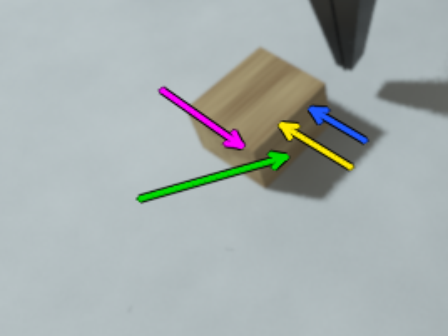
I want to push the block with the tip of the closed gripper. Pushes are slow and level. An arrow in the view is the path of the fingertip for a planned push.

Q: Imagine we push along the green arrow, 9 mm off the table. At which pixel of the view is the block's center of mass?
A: (262, 116)

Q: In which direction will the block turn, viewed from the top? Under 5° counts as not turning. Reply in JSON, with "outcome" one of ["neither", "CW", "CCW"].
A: {"outcome": "CCW"}
